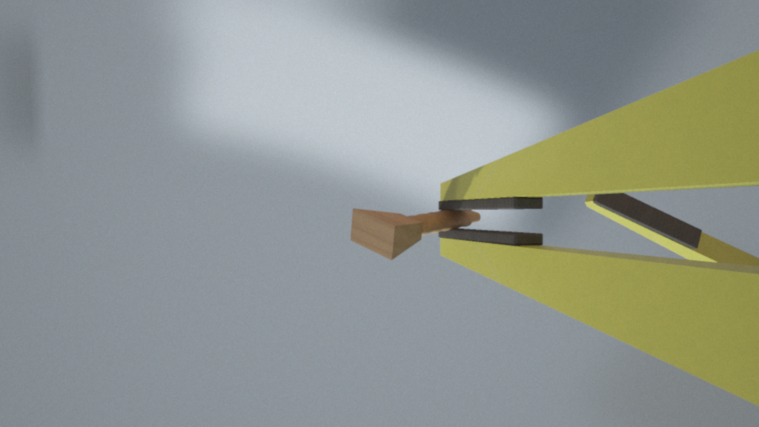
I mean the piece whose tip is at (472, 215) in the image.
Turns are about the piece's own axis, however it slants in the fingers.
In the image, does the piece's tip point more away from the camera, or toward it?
away
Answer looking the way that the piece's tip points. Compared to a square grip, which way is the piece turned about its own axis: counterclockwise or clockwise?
clockwise
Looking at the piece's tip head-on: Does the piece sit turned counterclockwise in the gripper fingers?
yes
